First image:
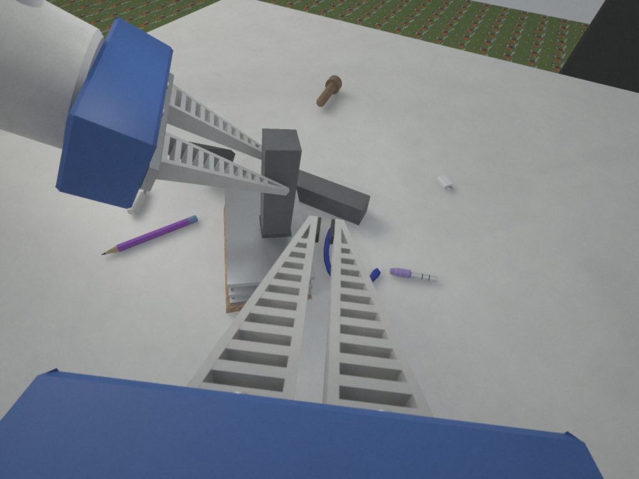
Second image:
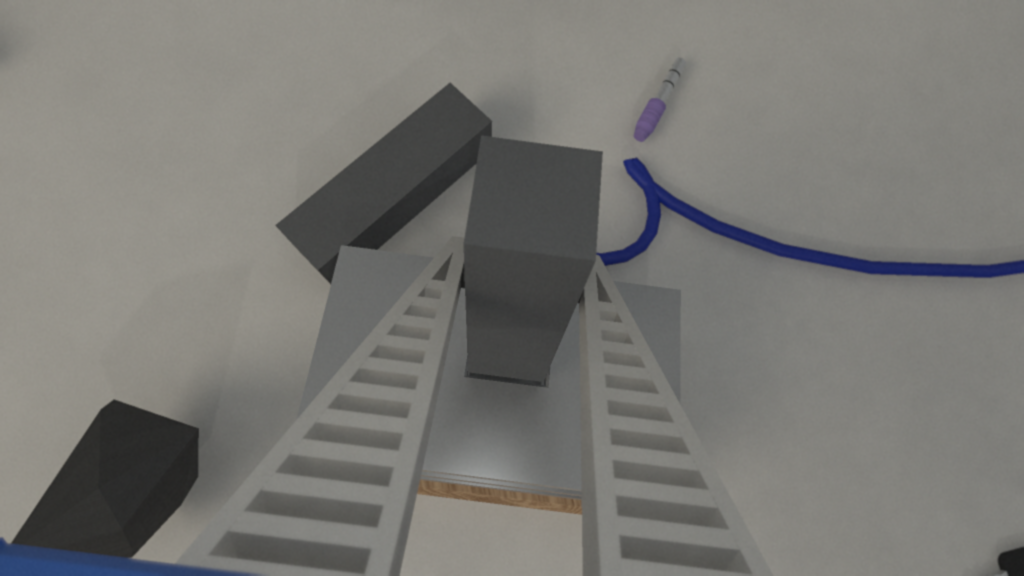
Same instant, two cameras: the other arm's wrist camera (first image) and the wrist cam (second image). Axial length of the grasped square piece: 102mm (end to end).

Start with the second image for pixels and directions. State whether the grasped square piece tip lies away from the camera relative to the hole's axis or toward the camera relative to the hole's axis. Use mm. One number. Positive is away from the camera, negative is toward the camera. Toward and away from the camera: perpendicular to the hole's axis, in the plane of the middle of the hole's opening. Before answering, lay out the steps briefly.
The second image: tip at (510, 341), hole at (511, 342)
The first image: tip at (274, 223), hole at (275, 225)
Let g be the gap along the axis, d the offset away from the second image's camera, and s the offset to the right in the second image
s ≈ -0.5 mm
In the second image it looks 0.3 mm out along the axis: 0.31 g + 0.95 d = 0.3
In the first image it looks 2.2 mm out along the axis: 0.64 g + 0.08 d - 0.76 s = 2.2
Solving: g = 2.9 mm, d = -0.6 mm
=> -0.6
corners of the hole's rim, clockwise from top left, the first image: (259, 215), (287, 214), (291, 236), (262, 237)
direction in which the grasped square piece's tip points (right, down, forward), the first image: [-0.16, 0.61, 0.78]
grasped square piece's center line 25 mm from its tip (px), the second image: (514, 318)
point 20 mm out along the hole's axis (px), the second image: (514, 324)
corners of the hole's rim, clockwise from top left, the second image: (477, 301), (553, 311), (546, 384), (467, 374)
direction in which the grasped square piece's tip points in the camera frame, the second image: [-0.06, 0.39, 0.92]
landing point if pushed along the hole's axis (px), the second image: (509, 343)
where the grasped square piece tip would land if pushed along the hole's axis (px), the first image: (274, 225)
